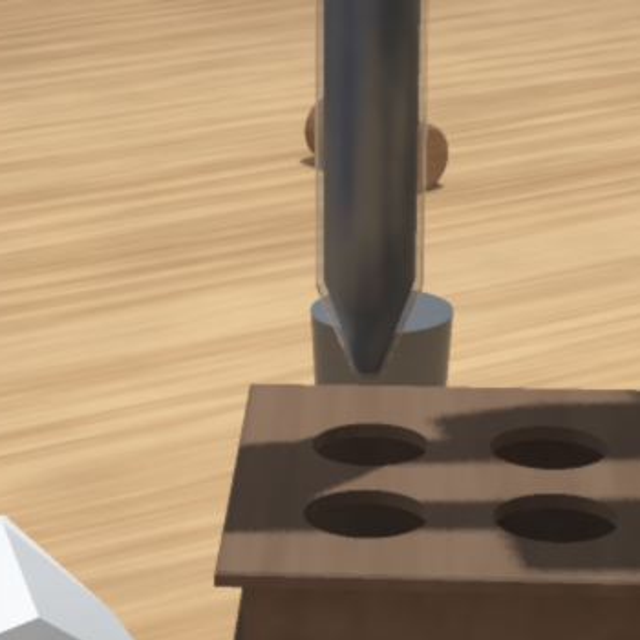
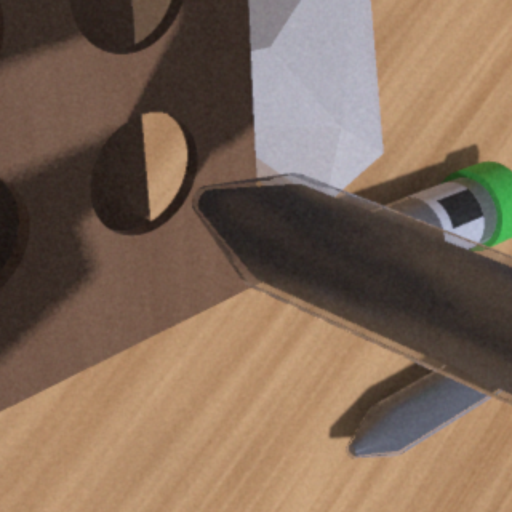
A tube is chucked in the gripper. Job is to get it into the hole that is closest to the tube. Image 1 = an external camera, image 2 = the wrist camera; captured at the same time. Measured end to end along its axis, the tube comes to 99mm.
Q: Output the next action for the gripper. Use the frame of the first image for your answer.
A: It's lined up and straight, so guide it straight in.
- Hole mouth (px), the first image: [370, 444]
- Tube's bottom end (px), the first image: [368, 375]
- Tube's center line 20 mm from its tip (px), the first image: [369, 238]
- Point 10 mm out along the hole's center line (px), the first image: [371, 377]
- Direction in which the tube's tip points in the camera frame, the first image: [0.02, 0.92, 0.39]
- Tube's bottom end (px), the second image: [203, 199]
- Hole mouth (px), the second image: [146, 174]
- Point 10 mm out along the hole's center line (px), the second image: [199, 197]
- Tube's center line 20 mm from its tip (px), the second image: [319, 248]
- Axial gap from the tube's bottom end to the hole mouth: 10.2 mm
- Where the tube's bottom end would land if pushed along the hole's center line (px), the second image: [149, 176]
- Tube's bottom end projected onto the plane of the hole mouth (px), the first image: [367, 443]
